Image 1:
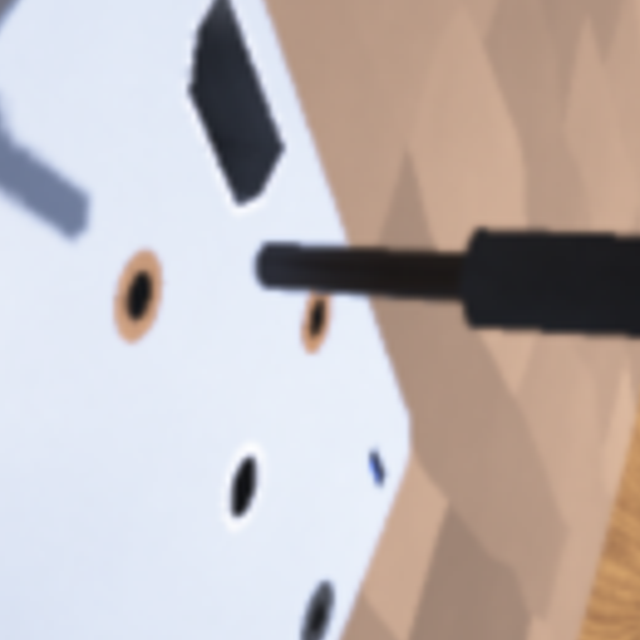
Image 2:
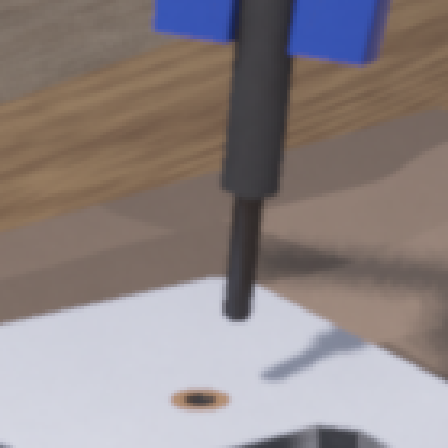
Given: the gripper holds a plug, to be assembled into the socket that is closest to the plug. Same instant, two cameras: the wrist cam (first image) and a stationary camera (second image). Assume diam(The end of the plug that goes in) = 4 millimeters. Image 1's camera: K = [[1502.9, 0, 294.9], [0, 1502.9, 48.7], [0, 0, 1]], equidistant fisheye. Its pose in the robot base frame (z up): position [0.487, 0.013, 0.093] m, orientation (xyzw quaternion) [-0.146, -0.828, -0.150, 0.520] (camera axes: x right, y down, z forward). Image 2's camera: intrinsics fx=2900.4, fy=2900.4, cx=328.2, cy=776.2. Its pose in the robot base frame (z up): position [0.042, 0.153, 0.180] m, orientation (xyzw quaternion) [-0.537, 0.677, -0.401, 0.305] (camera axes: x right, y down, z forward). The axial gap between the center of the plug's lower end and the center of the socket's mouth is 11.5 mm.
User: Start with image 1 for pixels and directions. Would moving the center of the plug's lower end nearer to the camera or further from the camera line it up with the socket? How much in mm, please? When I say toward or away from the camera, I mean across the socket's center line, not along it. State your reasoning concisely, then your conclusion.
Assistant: Image 1: leading end at (260, 265), socket at (138, 296)
Image 2: leading end at (236, 318), socket at (200, 400)
Let g be the gap along the axis, d the offset away from image 1's camera, and s the offset downward in image 1
s ≈ -4.4 mm
In image 1 it looks 9.0 mm out along the axis: 0.87 g + 0.48 d + 0.01 s = 9.0
In image 2 it looks 10.7 mm out along the axis: 0.93 g - 0.34 d + 0.16 s = 10.7
Solving: g = 11.5 mm, d = -2.0 mm
=> further, 2.0 mm
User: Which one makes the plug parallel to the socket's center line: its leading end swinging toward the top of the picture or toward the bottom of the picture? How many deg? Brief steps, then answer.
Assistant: Leading end at (260, 265)
30 mm back along its center line: (632, 285)
If it were straight, that would be at (629, 325)
The difference has a component of 39.0 px toward the top of the picture
At about 13.7 px/mm, that's 39.0 / 13.7 = 2.8 mm
Its tail end leans asin(2.8 / 30) = 5° that way, so its leading end points toward the bottom of the picture
=> up, 5°
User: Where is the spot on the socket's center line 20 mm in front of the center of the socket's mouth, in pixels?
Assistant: (358, 338)
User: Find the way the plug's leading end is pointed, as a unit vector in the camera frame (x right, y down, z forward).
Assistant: [-0.91, 0.00, 0.42]
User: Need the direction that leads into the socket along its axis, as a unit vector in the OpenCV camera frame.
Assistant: [-0.90, -0.10, 0.41]
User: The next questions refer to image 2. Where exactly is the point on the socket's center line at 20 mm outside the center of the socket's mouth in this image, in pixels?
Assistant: (199, 257)
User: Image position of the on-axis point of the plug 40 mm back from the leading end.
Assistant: (267, 20)
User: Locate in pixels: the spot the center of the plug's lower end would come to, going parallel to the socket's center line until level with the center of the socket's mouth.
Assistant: (236, 399)
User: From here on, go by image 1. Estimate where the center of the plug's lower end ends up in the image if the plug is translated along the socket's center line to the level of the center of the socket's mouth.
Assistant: (136, 242)
